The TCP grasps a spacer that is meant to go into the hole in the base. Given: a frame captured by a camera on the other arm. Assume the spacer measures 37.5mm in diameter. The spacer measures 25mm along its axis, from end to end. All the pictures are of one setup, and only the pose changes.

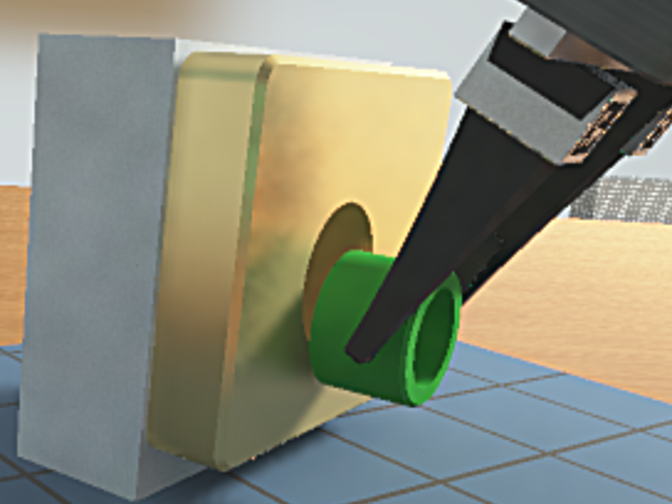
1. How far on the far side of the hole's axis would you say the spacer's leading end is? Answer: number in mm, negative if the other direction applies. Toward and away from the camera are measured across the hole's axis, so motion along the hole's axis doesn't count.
2
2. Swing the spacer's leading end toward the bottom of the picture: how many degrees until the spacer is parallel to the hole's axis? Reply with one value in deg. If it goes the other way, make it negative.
0

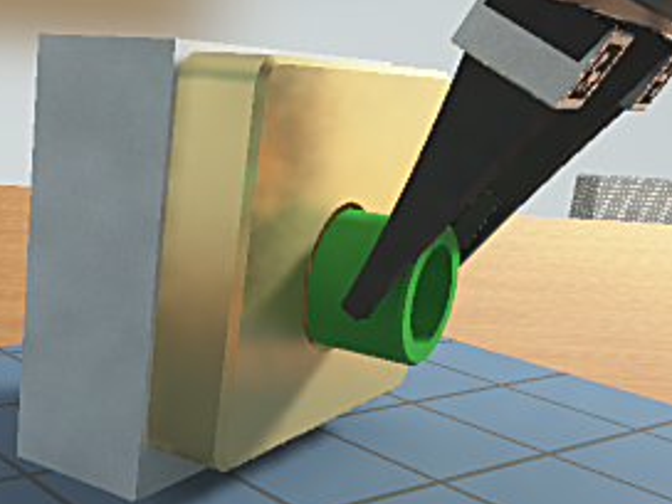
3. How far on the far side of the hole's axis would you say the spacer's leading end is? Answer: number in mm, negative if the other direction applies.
0
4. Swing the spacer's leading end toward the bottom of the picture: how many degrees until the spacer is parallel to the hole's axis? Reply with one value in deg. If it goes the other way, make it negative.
0

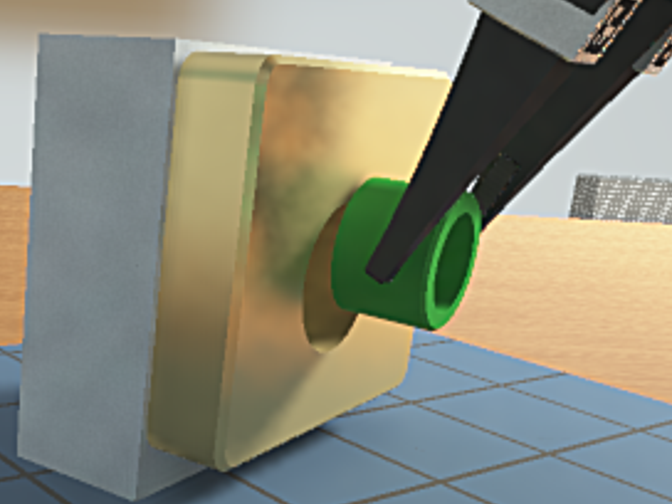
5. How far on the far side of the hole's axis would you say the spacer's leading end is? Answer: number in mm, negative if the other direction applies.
8
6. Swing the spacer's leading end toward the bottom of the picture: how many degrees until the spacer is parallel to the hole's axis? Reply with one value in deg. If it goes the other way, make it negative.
2
